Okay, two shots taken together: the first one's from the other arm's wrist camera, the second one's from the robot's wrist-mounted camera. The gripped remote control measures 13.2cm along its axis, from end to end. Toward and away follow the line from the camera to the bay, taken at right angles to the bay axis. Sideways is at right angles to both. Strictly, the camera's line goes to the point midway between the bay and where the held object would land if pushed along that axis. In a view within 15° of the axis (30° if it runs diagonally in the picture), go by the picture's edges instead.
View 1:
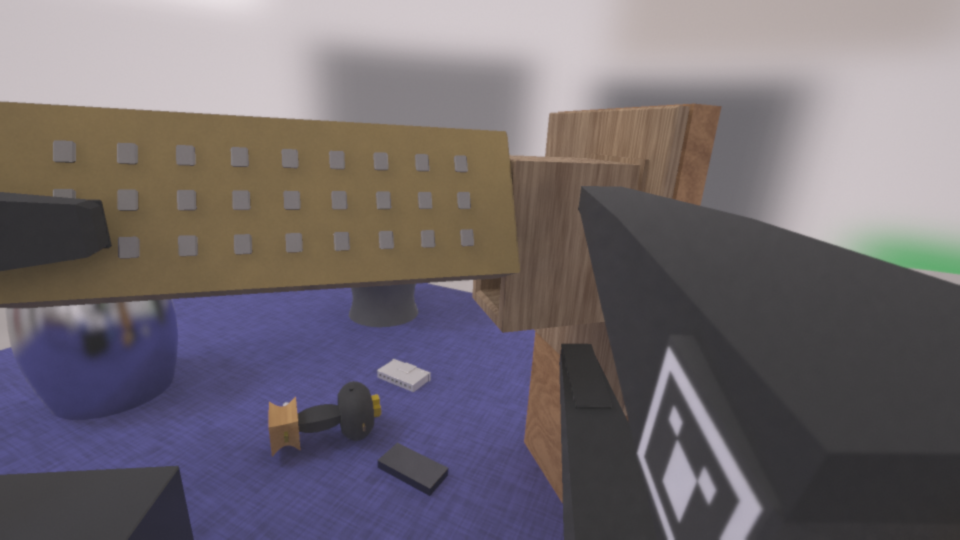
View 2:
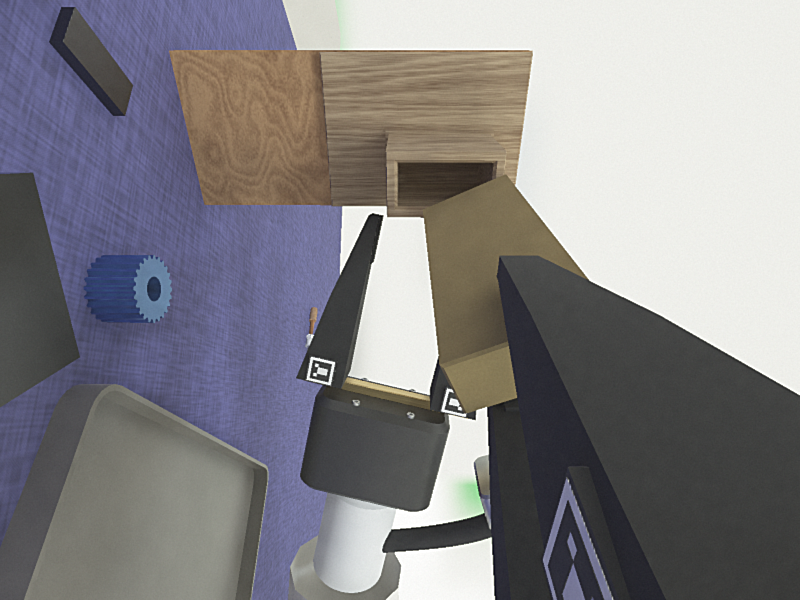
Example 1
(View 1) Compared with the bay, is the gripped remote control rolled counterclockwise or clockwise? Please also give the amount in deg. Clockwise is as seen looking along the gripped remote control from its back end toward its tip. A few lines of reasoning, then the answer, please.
Across its tip, its midline runs from (497, 146) to (509, 273)
Matched to the bay, that would run from (508, 141) to (498, 270)
So it's rolled about 24° counterclockwise
So: 24 degrees counterclockwise
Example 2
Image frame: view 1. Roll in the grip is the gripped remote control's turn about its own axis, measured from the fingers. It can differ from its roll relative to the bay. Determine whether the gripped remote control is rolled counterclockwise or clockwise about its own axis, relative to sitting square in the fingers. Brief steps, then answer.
Across its tip, its midline runs from (497, 146) to (509, 273)
Square in the fingers, that would run from (508, 141) to (498, 270)
So it's rolled about 24° counterclockwise
So: Counterclockwise
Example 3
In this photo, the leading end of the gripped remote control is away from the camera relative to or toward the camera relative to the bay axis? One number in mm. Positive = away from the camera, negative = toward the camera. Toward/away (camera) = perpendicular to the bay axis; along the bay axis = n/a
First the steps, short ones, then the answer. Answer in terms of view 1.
View 1: tip at (503, 208), bay at (490, 240)
View 2: tip at (469, 208), bay at (444, 186)
Let g be the gap along the axis, d the offset away from view 1's camera, and s the offset downward in view 1
s ≈ -11.0 mm
In view 1 it looks -4.8 mm out along the axis: 0.94 g + 0.35 d + 0.01 s = -4.8
In view 2 it looks 15.2 mm out along the axis: 0.28 g - 0.95 d - 0.1 s = 15.2
Solving: g = 0.5 mm, d = -14.7 mm
So: -14.7
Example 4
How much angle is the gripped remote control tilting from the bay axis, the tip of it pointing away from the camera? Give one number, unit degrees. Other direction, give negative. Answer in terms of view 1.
0
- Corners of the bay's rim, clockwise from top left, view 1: (483, 170), (506, 177), (496, 312), (476, 290)
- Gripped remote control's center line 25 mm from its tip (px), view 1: (431, 209)
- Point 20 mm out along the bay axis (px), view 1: (438, 241)
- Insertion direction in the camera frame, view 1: [0.94, -0.05, 0.33]
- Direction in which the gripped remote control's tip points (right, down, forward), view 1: [0.94, -0.05, 0.33]
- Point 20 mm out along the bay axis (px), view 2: (447, 197)
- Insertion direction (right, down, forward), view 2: [0.01, -0.50, 0.86]
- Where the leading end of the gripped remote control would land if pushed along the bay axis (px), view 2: (469, 208)
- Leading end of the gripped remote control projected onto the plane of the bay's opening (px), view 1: (504, 208)
